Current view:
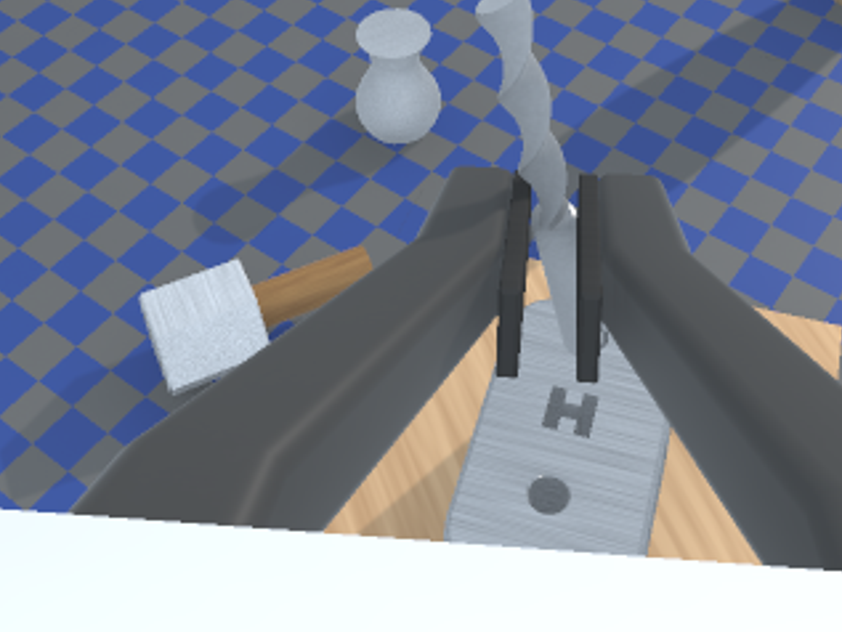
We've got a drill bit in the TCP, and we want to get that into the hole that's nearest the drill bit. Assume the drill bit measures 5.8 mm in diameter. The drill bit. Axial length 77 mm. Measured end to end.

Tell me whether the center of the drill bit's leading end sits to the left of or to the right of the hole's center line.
Right
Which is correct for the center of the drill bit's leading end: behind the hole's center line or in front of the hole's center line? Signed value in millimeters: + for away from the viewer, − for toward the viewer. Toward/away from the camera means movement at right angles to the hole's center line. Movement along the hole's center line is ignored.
-1.4
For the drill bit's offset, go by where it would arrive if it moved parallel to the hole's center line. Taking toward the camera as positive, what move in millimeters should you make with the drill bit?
-1.4 mm
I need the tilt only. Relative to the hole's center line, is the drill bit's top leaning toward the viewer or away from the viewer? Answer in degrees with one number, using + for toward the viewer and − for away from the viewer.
10
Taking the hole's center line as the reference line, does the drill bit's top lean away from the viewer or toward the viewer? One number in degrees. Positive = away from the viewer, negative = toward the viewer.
-10
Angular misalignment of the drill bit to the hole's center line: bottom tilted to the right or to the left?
Right
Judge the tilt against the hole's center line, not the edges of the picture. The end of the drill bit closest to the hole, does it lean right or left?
It leans right.
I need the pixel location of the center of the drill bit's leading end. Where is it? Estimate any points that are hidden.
(583, 340)
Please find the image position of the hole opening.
(548, 494)
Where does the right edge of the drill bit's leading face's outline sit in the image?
(599, 340)
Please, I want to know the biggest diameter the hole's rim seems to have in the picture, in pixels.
42 px
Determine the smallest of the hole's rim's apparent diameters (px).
38 px
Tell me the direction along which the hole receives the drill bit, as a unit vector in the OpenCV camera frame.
[0.02, 0.75, 0.66]
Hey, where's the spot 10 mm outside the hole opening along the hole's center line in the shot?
(550, 462)
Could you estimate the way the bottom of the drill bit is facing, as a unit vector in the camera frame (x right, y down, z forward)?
[0.18, 0.63, 0.76]
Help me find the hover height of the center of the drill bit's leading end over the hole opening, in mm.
46.0 mm
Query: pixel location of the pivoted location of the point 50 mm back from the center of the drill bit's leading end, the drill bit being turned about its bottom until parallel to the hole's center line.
(601, 91)
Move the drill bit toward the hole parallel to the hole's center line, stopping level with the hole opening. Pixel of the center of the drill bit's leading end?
(571, 503)
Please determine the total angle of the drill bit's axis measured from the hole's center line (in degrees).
13°
